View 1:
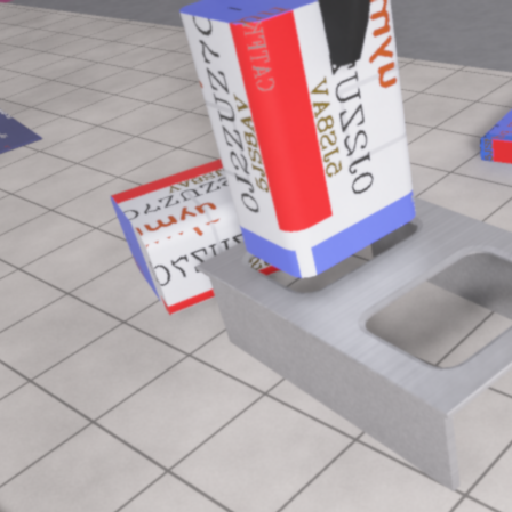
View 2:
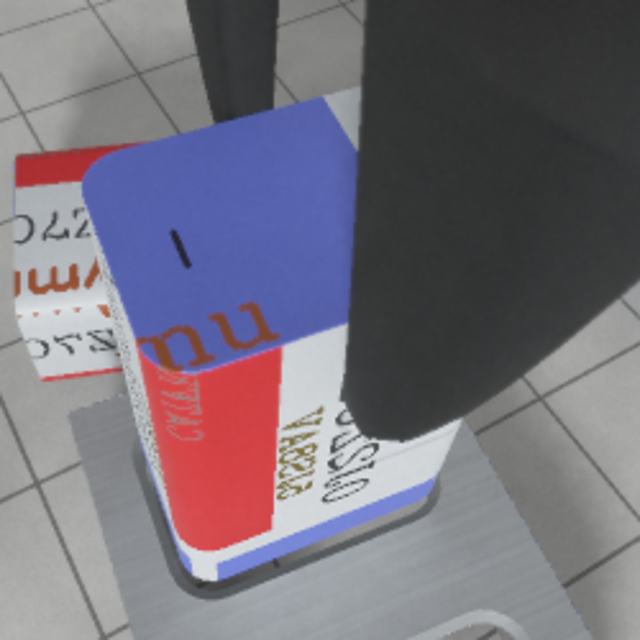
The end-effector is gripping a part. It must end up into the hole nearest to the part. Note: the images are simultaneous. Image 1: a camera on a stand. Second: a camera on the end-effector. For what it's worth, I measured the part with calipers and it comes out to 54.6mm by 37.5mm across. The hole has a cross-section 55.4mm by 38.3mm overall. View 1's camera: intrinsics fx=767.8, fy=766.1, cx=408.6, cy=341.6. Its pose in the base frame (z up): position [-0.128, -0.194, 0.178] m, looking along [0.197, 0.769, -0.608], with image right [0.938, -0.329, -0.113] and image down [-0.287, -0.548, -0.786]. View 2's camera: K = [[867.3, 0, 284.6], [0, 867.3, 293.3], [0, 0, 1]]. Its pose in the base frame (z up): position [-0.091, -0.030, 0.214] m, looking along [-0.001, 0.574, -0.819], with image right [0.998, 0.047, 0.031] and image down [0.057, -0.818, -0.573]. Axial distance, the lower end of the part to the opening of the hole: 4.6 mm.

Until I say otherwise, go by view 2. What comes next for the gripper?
It's lined up and straight, so push it straight in.
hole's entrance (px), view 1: (333, 241)
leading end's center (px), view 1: (331, 230)
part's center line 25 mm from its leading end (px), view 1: (318, 164)
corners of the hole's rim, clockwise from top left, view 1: (239, 259), (356, 197), (425, 224), (306, 295)
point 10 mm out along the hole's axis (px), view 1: (328, 216)
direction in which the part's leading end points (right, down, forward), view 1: [0.11, 0.79, 0.61]
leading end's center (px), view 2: (287, 456)
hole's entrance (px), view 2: (285, 465)
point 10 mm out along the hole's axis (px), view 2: (287, 445)
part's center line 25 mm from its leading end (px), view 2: (292, 399)
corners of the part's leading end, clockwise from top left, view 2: (133, 424), (366, 343), (446, 490), (191, 591)
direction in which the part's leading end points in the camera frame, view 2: [-0.03, 0.57, 0.82]
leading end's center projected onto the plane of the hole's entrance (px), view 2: (286, 465)
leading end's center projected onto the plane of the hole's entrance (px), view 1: (334, 241)
